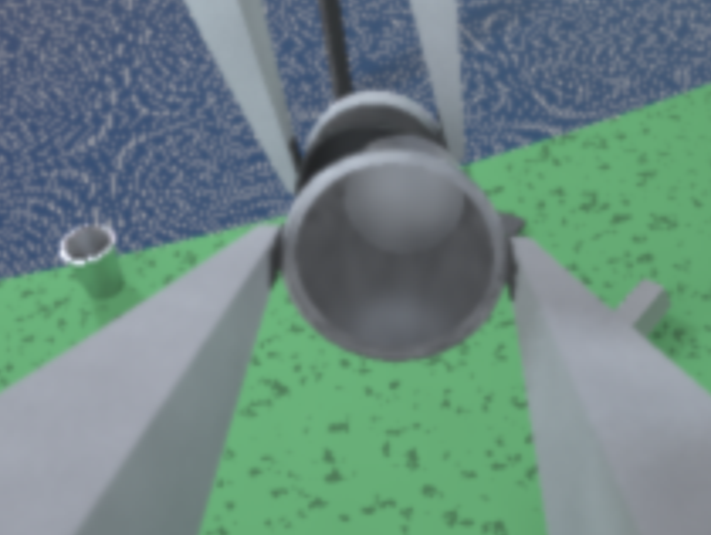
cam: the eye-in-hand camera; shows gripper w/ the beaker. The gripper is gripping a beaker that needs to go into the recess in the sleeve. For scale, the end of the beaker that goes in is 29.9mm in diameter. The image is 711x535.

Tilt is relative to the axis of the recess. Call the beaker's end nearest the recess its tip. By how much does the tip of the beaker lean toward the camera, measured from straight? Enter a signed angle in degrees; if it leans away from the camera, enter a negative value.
-5°
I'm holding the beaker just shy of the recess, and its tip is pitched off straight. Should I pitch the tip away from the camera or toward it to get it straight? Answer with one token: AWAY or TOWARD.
TOWARD
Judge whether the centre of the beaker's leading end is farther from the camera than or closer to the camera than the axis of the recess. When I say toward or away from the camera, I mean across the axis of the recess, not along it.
Closer
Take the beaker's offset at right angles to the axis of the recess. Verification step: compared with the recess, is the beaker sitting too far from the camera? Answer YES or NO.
NO
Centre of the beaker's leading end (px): (404, 197)
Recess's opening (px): (368, 192)
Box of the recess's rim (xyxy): [300, 126, 437, 255]
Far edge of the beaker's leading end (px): (390, 254)
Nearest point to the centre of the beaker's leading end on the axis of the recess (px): (366, 197)
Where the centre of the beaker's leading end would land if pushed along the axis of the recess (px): (404, 192)
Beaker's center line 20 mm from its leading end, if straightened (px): (398, 230)
